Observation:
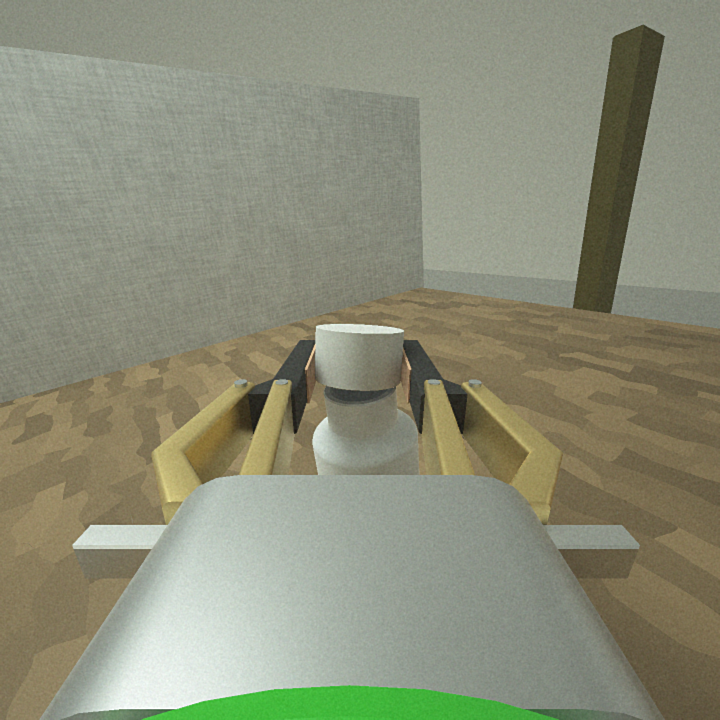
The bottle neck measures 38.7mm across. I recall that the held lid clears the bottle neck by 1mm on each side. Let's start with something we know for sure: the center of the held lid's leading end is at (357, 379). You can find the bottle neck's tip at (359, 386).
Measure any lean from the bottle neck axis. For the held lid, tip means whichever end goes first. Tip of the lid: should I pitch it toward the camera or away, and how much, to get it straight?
Away, 12°
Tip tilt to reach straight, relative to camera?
12° away from the camera.
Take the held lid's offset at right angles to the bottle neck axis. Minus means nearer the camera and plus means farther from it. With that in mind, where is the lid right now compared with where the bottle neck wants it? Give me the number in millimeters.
-5.2 mm
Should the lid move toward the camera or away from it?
away
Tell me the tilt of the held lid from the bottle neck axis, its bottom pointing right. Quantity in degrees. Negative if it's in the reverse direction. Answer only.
-9
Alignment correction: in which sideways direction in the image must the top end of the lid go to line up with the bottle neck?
Left
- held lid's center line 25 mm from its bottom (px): (360, 329)
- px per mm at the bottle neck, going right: 1.9
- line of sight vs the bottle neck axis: 63°
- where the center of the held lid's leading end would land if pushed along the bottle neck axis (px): (359, 391)
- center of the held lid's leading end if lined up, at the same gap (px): (358, 374)
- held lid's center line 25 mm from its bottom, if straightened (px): (352, 332)
